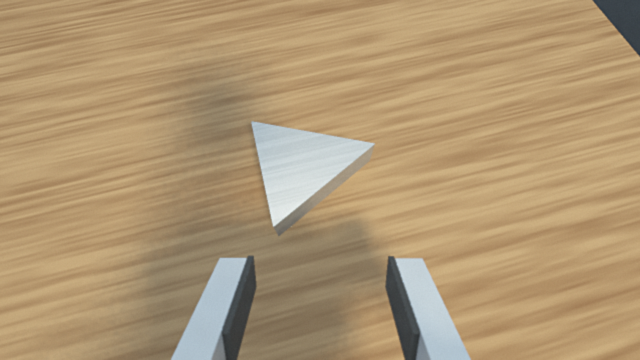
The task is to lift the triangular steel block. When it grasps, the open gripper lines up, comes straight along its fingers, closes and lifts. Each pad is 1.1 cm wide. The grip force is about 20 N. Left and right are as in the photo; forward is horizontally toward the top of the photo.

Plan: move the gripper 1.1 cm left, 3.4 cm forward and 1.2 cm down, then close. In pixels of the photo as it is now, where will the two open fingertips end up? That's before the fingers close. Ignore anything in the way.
(239, 178) and (342, 178)

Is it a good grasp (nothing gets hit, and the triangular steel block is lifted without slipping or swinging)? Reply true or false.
false
